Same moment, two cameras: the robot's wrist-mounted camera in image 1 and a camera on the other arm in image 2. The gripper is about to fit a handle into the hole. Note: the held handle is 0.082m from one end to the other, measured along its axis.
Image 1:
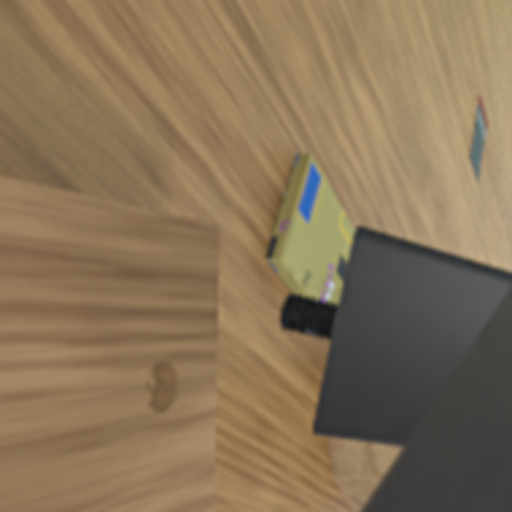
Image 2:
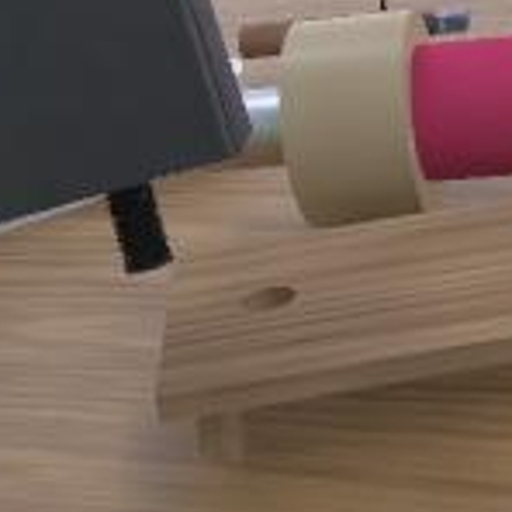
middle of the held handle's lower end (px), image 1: (287, 311)
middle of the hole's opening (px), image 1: (162, 386)
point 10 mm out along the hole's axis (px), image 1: (239, 391)
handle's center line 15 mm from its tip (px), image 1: (391, 334)
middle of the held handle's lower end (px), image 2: (150, 266)
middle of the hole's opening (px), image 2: (268, 298)
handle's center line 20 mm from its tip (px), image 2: (101, 95)
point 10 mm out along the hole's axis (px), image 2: (253, 221)
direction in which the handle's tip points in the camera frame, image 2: [0.23, 0.93, 0.30]
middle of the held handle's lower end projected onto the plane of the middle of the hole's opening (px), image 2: (168, 350)
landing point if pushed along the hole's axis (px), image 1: (214, 306)
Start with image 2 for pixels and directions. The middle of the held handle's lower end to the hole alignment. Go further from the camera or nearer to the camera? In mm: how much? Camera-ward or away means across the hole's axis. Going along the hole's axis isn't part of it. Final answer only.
further, 9.5 mm
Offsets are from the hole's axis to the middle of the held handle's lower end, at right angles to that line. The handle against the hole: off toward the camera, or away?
toward the camera
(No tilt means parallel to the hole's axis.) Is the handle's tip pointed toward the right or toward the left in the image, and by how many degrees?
Toward the right, 4.4°
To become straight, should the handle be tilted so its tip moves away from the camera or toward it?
It should be tilted so its tip moves away from the camera.
